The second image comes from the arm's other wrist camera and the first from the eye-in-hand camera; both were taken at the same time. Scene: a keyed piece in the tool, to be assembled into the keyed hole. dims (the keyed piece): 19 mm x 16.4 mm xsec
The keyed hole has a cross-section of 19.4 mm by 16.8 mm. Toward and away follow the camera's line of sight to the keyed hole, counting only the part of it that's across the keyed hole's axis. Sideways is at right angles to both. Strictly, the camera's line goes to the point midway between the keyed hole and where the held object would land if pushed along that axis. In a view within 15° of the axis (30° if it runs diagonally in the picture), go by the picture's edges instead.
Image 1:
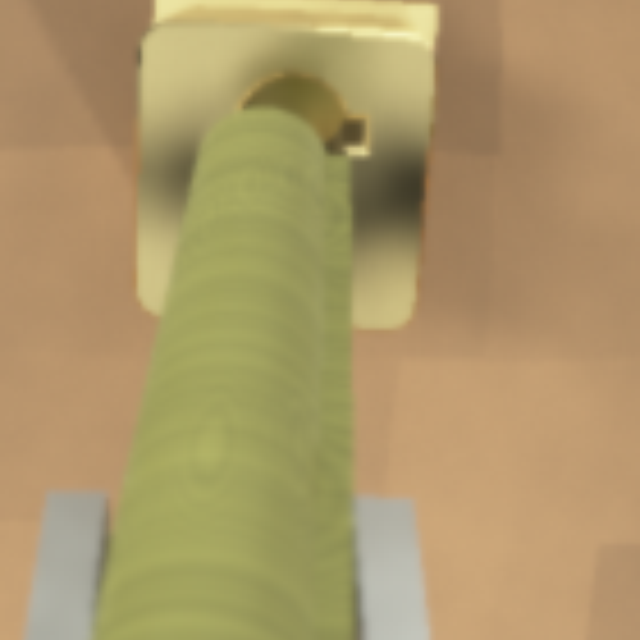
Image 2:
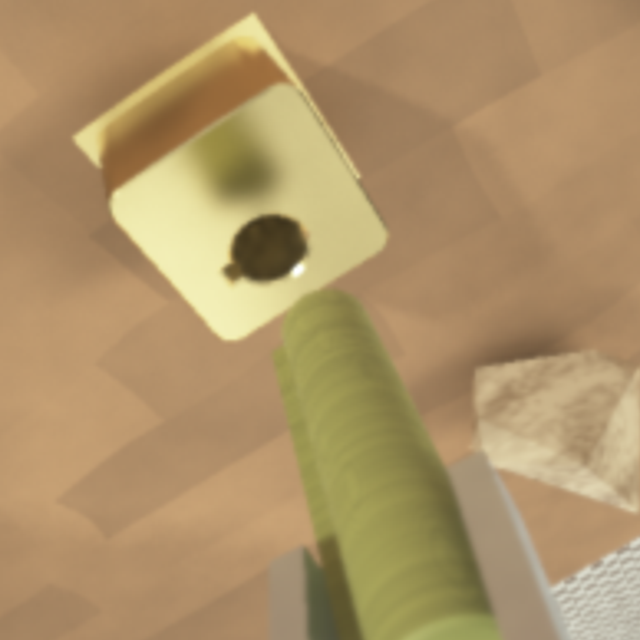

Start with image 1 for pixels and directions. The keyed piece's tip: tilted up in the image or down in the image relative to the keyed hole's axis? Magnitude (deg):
14 degrees up
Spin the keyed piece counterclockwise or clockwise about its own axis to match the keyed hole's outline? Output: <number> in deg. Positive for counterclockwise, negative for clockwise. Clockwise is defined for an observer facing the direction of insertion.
-1
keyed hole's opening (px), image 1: (292, 130)
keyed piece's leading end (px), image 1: (263, 164)
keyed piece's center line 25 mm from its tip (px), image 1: (250, 261)
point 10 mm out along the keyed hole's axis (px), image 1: (290, 141)
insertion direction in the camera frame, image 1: [0.04, -0.45, 0.89]
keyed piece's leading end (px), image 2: (325, 328)
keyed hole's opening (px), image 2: (270, 250)
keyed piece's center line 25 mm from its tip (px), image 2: (349, 388)
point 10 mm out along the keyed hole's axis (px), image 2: (281, 273)
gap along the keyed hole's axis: 32 mm
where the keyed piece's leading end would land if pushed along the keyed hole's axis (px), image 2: (283, 245)
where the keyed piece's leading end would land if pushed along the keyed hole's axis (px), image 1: (273, 124)
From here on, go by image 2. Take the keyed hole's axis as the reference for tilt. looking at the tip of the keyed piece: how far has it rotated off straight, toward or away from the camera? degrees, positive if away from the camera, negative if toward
+14°
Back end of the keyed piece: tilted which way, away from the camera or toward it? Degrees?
Toward the camera, 14°
